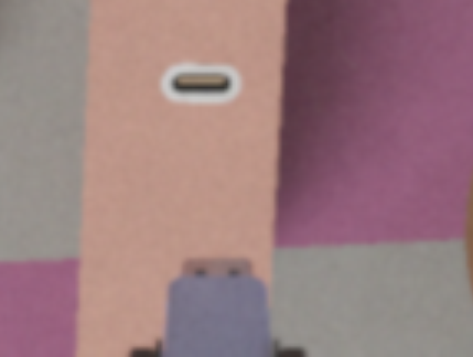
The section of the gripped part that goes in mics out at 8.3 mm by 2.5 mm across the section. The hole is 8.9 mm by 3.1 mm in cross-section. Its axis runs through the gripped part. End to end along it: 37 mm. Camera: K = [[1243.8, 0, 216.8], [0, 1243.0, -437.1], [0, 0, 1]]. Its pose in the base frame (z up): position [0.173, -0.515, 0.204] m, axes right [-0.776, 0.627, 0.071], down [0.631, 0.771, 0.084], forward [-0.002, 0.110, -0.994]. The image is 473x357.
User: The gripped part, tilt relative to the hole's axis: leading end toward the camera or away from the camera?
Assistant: away

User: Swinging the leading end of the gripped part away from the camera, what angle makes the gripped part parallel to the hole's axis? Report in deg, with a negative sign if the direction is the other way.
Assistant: -5

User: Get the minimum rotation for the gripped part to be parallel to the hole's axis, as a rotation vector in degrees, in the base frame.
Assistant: [-6, 0, 0]

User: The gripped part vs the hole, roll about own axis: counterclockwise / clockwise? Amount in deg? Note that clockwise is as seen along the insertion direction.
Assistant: counterclockwise, 3 deg

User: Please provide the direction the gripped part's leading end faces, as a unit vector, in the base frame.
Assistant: [0.00, 0.11, -0.99]

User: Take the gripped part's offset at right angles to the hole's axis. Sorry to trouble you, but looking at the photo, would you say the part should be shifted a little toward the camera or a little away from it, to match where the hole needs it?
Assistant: toward

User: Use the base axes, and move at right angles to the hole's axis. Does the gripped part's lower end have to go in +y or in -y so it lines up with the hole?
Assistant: -y

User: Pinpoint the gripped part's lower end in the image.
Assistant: (217, 267)

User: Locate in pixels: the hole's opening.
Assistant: (201, 83)

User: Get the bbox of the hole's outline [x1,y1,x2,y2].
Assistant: [170, 72, 231, 93]

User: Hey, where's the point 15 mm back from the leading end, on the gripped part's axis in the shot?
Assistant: (217, 349)

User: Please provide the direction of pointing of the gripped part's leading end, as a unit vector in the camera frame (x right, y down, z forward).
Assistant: [0.00, 0.00, 1.00]

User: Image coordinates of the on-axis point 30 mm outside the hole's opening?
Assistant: (215, 208)

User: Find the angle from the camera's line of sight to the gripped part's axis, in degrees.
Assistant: 30 deg

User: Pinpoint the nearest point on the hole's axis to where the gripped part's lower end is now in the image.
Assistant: (219, 238)

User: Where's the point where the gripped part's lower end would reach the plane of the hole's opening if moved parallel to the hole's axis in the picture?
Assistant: (199, 106)

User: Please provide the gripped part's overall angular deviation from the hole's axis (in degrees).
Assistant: 6 deg
